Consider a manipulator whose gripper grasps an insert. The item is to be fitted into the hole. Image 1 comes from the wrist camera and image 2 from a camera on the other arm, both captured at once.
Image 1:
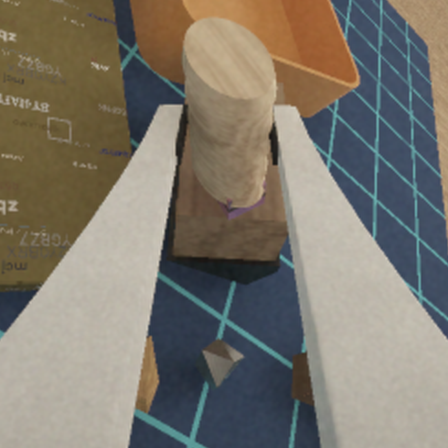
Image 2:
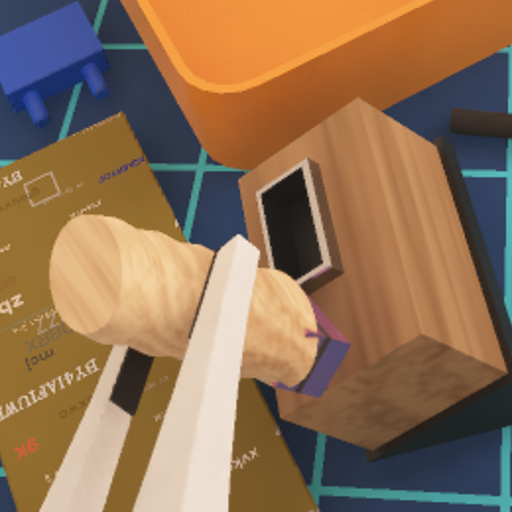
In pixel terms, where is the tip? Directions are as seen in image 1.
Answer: [227, 182]
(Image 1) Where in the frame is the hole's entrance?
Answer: [227, 118]
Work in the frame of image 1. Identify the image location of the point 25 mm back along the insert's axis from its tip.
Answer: [227, 134]
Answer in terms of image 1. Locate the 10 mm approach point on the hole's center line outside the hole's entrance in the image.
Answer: [231, 100]
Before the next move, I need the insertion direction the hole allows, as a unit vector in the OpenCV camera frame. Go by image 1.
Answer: [-0.14, 0.60, 0.79]
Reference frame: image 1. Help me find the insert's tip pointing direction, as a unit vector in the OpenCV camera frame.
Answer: [-0.02, 0.61, 0.79]
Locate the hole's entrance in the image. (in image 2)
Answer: [290, 227]
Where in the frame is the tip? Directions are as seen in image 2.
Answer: [307, 336]
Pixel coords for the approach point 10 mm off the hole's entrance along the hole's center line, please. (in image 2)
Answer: [260, 212]
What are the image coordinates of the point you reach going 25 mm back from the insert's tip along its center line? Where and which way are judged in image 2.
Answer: [213, 309]
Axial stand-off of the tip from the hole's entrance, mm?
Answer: 1.4 mm
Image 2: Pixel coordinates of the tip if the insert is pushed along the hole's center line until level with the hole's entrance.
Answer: [312, 338]
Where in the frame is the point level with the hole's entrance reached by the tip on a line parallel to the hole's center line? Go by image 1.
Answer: [226, 184]
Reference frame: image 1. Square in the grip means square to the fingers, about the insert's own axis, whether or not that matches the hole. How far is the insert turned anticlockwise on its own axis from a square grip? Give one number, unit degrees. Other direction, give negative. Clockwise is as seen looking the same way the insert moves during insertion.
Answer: +28
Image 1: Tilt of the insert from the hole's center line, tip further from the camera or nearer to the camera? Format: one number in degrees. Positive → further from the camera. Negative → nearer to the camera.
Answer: +1
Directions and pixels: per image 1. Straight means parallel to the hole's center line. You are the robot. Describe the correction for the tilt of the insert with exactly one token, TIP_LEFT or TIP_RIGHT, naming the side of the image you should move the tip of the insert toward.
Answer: TIP_LEFT
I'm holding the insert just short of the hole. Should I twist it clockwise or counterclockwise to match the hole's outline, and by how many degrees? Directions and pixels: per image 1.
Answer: Clockwise, 28 degrees.
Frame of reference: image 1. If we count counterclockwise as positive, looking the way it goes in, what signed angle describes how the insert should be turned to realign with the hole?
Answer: -28°
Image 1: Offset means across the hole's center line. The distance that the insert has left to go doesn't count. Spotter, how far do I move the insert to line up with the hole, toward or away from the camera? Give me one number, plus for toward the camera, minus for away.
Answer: -26.3 mm
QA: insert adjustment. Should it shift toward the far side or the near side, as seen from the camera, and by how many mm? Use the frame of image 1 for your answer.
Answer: Far side, 26.3 mm
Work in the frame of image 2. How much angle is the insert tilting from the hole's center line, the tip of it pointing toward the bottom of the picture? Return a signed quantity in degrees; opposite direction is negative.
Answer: -5
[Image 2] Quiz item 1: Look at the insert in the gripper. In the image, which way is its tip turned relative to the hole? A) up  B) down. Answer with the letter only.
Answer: A
